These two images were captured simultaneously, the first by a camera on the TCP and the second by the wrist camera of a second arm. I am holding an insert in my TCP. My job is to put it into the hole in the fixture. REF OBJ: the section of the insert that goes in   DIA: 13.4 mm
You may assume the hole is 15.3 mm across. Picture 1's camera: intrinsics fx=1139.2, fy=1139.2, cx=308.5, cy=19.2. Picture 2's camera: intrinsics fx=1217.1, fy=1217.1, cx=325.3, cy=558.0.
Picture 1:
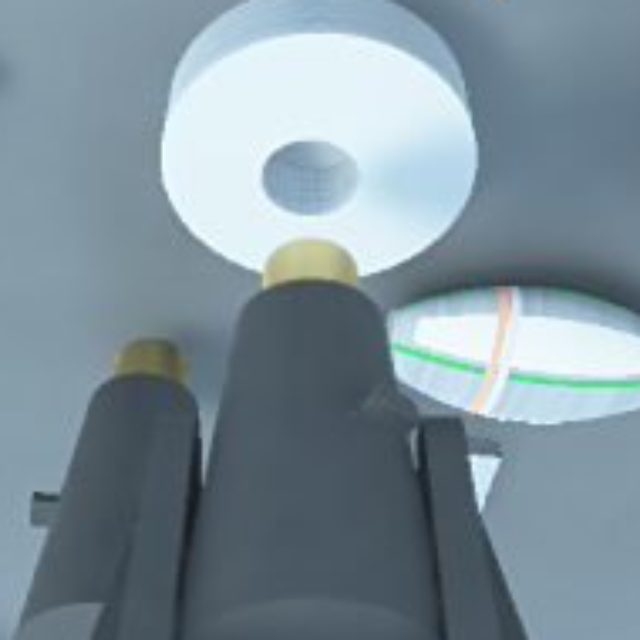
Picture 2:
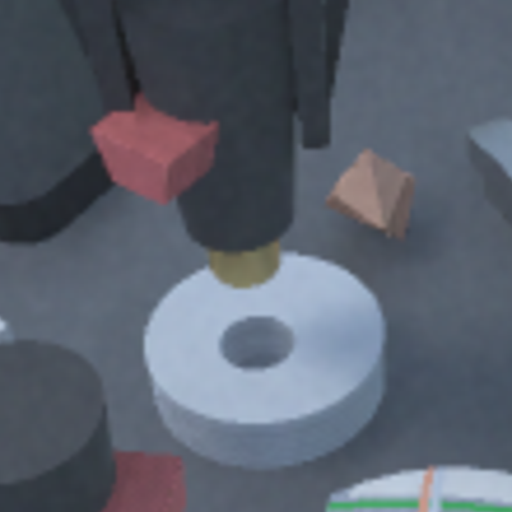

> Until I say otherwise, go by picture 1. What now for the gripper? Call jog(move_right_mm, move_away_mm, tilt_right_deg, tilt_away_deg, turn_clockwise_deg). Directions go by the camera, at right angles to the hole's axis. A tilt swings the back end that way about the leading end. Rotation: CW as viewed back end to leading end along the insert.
jog(0.0, 0.0, 0, 0, 0)
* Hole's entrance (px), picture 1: x=310, y=178
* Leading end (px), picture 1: x=310, y=271
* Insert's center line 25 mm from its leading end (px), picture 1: x=310, y=420
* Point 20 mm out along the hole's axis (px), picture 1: x=310, y=271
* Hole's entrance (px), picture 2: x=257, y=342
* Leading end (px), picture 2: x=246, y=264
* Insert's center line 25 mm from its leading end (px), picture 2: x=229, y=150
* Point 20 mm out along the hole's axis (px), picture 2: x=246, y=264
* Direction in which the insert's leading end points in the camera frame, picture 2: [0.06, 0.58, 0.81]
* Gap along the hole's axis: 19.9 mm
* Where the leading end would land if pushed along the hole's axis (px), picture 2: x=257, y=342
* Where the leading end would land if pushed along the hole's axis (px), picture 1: x=310, y=178
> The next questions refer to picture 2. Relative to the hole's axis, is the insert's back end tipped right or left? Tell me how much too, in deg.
0 degrees
